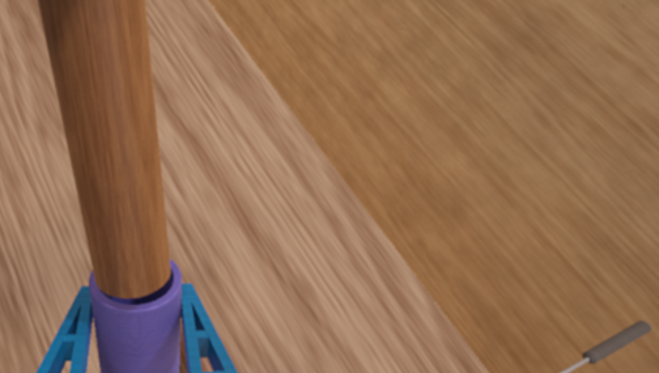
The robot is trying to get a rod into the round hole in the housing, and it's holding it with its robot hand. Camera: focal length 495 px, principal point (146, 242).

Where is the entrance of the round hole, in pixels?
(135, 277)

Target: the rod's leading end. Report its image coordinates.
(133, 278)

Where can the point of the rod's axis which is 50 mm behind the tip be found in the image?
(109, 119)

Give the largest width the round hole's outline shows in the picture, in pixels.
77 px

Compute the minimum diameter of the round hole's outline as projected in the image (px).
52 px

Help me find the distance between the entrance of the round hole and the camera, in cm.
16.2 cm

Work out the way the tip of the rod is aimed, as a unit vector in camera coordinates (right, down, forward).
[0.10, 0.82, 0.56]

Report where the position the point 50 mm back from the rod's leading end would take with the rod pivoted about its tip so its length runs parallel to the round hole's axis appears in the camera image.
(125, 124)

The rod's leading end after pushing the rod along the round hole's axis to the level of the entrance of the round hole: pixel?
(134, 296)

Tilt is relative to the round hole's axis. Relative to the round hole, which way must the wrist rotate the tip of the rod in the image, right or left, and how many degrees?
Left, 4 degrees

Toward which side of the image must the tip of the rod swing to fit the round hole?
Left

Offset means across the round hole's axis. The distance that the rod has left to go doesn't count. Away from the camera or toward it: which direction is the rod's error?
Toward the camera.

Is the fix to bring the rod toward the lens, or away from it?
Away from the lens, 9 mm.

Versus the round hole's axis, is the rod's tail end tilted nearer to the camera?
no

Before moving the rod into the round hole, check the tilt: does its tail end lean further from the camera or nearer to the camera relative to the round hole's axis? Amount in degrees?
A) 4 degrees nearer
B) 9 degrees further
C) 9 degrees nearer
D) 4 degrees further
D

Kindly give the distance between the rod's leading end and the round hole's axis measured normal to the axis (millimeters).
9 mm

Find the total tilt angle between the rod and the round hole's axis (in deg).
6 degrees
